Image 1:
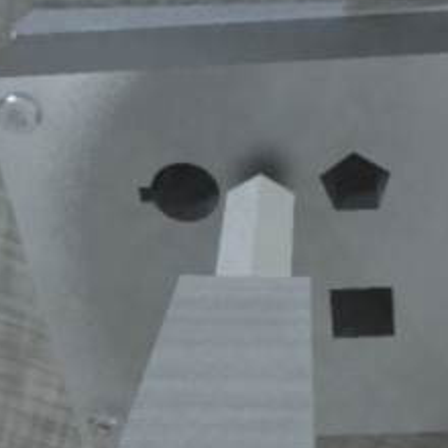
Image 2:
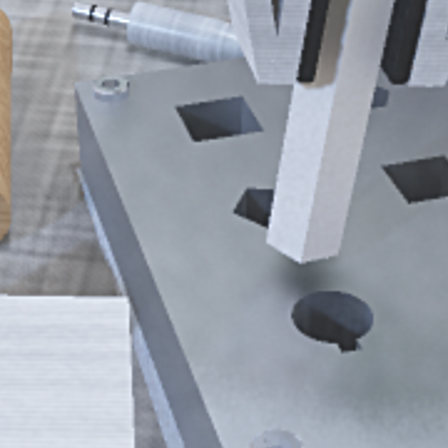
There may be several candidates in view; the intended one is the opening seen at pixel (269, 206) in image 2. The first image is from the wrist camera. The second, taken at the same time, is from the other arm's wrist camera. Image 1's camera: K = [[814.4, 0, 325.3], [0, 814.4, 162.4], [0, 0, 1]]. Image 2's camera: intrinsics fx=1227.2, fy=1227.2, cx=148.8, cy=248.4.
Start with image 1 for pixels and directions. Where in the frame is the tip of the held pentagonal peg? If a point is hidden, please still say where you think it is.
[260, 201]
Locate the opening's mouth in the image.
[355, 184]
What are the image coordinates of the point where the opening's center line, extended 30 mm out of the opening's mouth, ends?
[360, 311]
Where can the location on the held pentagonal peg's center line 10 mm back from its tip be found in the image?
[256, 247]
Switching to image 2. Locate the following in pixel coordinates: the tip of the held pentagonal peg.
[302, 242]
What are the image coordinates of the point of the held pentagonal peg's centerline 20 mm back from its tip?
[328, 113]
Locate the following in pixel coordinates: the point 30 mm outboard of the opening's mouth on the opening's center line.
[274, 22]
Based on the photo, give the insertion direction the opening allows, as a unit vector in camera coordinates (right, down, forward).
[0.03, 0.80, 0.60]
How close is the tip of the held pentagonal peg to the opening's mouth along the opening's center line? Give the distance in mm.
3.6 mm
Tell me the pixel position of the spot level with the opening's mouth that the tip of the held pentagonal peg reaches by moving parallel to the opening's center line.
[301, 262]
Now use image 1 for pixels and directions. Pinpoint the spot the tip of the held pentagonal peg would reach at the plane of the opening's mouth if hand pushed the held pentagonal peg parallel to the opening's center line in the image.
[262, 189]
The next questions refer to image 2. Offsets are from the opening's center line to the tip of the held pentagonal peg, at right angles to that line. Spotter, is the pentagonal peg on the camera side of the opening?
Yes
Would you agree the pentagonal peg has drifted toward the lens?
Yes
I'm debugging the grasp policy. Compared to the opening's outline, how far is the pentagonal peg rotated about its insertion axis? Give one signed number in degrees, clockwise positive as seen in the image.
5°
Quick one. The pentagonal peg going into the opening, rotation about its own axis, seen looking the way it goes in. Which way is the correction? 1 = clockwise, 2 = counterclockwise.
2
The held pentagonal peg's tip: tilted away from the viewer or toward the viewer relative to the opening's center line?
toward
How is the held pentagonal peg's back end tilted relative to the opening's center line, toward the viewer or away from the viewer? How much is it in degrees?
3 degrees away
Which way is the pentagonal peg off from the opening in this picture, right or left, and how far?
Right, 5.0 mm
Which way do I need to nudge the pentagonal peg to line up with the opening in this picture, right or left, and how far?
Left, 5.0 mm
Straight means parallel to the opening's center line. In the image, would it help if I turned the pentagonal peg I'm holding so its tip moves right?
Yes
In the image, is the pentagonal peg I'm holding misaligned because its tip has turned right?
No
